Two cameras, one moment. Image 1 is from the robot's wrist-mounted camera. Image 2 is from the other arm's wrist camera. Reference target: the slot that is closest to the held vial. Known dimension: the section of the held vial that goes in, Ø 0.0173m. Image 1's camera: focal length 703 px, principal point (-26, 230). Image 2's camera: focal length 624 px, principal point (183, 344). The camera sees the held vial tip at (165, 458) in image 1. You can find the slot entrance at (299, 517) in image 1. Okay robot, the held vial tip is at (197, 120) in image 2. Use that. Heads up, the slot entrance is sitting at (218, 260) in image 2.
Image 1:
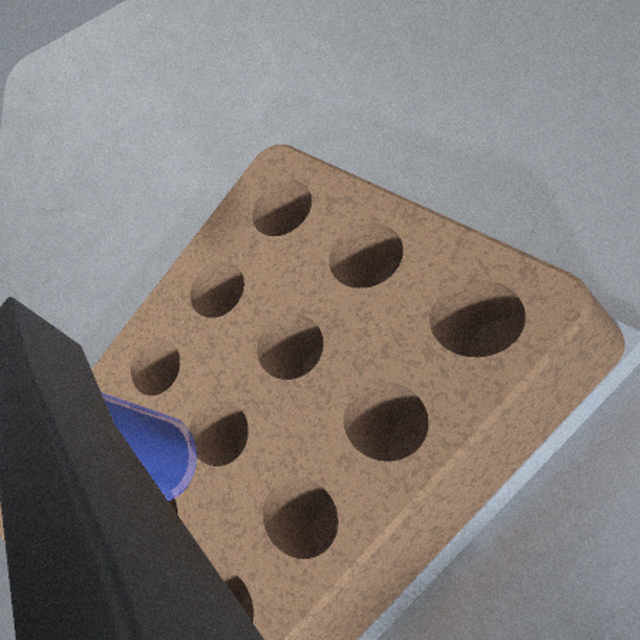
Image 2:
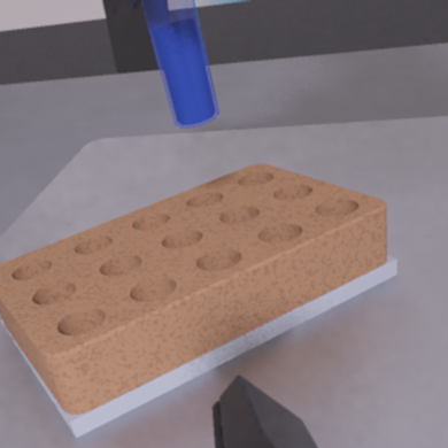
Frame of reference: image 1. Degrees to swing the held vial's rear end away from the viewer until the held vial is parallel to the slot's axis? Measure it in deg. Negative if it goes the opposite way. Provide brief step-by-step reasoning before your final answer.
Tip at (165, 458)
10 mm back along its center line: (132, 448)
If it were straight, that would be at (135, 446)
The difference has a component of 1.7 px away from the viewer
At about 4.0 px/mm, that's 1.7 / 4.0 = 0.4 mm
Its rear end leans asin(0.4 / 10) = 2° that way, so its tip points toward the viewer
=> -2
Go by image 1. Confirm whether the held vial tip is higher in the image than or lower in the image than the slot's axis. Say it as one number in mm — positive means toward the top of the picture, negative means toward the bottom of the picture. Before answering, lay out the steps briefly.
Tip at (165, 458), slot at (299, 517)
Gap along the axis ≈ 57.9 mm
Pushed straight in, it lands at (303, 513)
Its miss has a component of 5.2 px toward the top of the picture
Scale that way ≈ 4.07 px/mm
Offset = 5.2 / 4.07 = 1.3 mm
=> 1.3
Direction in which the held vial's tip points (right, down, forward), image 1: [0.79, 0.36, 0.50]
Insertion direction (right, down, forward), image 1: [0.74, 0.41, 0.53]
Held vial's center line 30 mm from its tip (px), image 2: (176, 34)
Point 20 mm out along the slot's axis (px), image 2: (211, 216)
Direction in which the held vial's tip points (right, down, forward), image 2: [0.26, 0.79, 0.56]
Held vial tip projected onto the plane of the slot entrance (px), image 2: (222, 258)
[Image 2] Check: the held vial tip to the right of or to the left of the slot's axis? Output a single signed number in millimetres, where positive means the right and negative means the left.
1.4
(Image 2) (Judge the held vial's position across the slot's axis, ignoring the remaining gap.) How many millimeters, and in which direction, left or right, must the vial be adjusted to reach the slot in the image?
1.4 mm, left
